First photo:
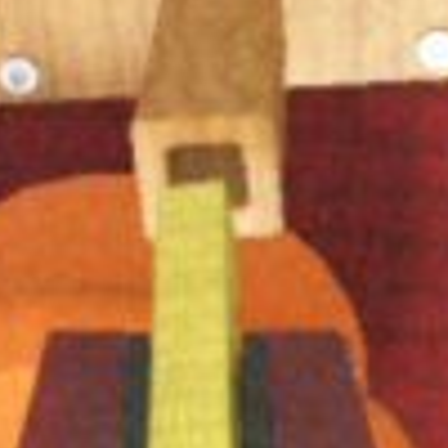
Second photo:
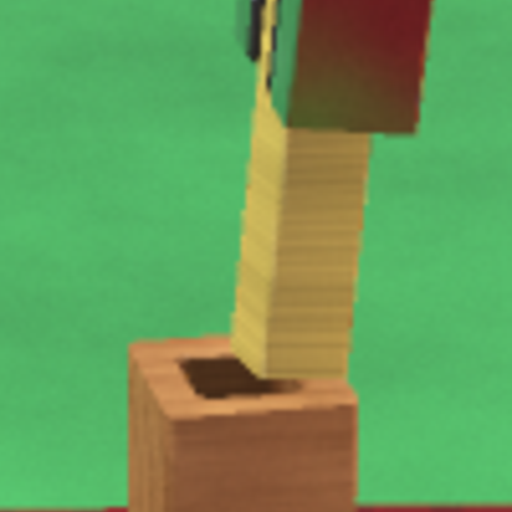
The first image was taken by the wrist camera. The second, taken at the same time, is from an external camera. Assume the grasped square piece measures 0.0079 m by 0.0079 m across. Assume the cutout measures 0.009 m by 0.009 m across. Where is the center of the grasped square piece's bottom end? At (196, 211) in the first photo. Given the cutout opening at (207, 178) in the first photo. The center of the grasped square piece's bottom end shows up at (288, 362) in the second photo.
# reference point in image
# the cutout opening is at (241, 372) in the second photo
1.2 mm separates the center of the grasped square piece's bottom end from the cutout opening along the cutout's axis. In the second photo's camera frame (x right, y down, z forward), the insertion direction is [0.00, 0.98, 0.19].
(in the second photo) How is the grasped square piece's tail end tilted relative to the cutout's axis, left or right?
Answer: Right
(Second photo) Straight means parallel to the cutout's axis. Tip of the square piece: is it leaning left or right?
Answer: Left.
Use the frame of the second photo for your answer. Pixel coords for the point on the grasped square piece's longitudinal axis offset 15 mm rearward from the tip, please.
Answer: (306, 186)
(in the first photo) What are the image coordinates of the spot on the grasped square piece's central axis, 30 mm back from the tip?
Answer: (196, 413)
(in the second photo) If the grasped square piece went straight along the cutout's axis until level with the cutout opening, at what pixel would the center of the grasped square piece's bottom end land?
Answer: (288, 376)
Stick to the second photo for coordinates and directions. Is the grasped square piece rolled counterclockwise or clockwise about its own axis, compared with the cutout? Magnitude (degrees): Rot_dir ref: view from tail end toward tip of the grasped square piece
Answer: Counterclockwise, 5°
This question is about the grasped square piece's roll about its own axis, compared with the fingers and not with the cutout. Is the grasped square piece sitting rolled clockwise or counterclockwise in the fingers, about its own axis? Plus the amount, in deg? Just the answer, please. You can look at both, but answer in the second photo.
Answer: Counterclockwise, 11°
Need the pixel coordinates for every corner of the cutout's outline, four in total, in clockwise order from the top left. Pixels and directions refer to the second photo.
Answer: (176, 355), (280, 347), (308, 389), (201, 397)
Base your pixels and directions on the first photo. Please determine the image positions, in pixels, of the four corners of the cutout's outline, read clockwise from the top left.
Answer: (164, 147), (242, 143), (249, 209), (173, 213)
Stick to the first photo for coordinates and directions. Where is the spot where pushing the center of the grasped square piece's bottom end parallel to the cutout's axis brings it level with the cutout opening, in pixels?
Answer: (197, 205)
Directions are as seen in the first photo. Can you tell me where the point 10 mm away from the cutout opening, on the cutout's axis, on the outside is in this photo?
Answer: (201, 229)
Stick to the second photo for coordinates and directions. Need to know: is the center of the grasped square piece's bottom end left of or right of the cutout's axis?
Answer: Right
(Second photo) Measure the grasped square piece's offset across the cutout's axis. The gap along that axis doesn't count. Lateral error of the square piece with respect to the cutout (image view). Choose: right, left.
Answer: Right
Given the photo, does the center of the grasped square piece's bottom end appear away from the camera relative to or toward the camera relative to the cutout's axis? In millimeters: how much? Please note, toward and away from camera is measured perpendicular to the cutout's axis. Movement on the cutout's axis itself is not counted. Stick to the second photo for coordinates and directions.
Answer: Toward, 0.6 mm
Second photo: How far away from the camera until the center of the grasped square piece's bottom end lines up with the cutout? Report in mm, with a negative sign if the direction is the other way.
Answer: 0.6
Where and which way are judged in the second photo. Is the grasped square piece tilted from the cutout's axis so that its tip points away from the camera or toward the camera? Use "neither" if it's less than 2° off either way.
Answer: Toward
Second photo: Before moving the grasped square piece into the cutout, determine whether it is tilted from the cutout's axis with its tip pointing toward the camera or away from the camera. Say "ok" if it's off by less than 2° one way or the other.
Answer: Toward
